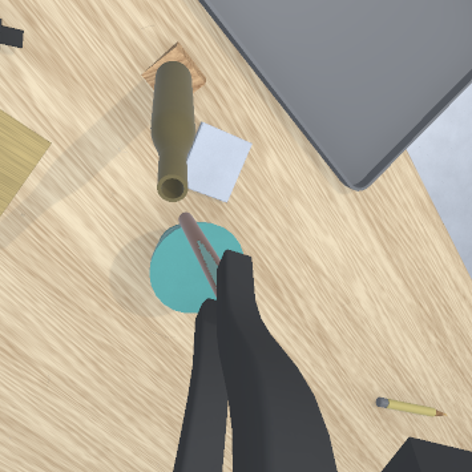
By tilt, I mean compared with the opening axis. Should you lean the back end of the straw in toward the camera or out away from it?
away

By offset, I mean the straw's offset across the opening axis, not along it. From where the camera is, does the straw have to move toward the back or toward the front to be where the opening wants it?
front

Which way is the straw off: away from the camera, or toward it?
away

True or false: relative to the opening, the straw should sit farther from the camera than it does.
False

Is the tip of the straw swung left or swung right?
It's swung left.

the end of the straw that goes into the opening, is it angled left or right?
left

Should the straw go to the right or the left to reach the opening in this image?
The left

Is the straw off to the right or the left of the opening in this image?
The right
